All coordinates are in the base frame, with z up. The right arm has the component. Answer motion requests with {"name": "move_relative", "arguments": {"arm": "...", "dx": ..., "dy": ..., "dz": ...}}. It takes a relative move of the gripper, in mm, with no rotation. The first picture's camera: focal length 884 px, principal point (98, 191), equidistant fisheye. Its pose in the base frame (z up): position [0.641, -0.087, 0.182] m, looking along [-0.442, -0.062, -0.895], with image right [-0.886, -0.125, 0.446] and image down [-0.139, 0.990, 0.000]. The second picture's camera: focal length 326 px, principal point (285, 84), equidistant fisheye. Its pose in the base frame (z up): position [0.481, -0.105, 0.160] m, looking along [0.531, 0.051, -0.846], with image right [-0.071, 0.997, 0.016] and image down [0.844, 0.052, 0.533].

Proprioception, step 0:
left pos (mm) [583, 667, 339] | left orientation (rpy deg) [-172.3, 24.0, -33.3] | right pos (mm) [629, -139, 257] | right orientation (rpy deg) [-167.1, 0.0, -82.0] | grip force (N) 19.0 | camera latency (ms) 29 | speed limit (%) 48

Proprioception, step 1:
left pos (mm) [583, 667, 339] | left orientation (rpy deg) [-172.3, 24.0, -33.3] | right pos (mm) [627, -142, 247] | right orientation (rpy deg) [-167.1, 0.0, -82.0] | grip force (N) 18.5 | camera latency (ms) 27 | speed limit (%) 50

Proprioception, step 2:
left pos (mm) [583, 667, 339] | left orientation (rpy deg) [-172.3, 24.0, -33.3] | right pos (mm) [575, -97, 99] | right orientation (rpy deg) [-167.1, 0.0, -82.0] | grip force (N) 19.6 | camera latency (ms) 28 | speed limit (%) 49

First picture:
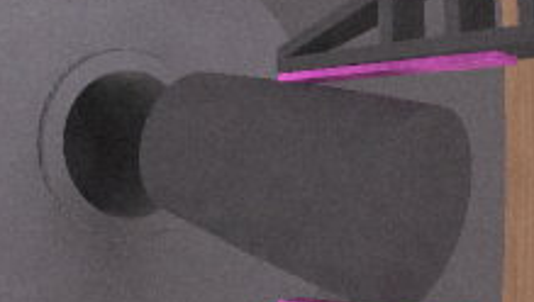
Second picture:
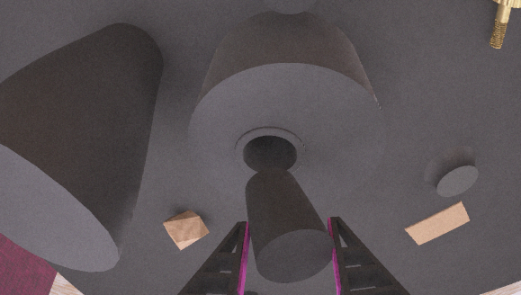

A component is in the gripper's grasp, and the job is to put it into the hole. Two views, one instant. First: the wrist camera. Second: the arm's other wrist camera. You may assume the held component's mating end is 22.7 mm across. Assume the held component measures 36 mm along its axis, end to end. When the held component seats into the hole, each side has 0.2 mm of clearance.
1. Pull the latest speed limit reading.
49%
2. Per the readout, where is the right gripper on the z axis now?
99 mm
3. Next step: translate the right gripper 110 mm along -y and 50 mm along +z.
{"name": "move_relative", "arguments": {"arm": "right", "dx": 0, "dy": -110, "dz": 50}}
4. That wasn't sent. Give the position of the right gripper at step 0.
[629, -139, 257]
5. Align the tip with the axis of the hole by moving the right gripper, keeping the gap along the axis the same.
{"name": "move_relative", "arguments": {"arm": "right", "dx": 0, "dy": -1, "dz": 0}}
